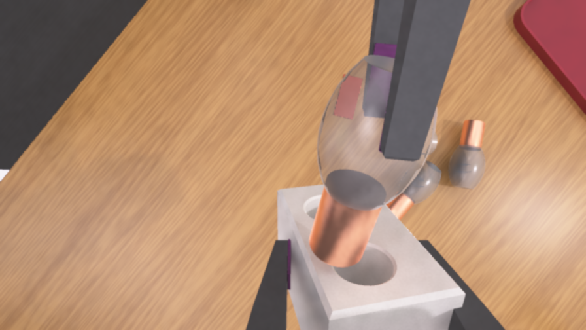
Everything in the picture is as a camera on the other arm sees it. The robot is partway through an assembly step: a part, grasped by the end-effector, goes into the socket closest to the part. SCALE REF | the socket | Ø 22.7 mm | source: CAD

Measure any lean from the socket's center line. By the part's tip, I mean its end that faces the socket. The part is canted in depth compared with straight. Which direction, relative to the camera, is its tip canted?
Away from the camera
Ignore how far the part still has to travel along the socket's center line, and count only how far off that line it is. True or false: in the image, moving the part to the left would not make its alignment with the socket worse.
False
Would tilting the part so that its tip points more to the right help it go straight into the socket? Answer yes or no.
yes
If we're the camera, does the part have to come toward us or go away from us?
away from us
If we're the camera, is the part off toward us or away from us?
toward us
